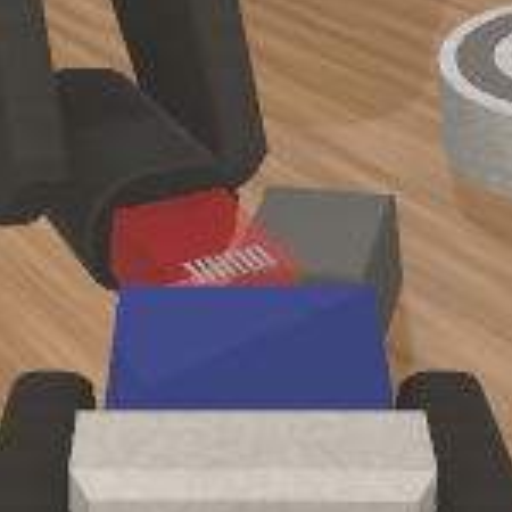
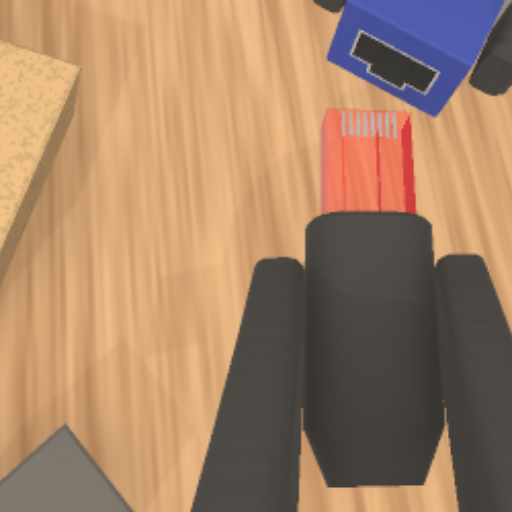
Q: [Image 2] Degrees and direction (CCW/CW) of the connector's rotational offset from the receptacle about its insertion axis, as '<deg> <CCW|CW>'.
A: 2 CCW
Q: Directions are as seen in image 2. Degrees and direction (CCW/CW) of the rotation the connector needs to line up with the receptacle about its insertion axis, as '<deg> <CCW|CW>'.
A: 2 CW
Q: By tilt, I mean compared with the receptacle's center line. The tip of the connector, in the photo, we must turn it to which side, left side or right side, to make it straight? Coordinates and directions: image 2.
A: right
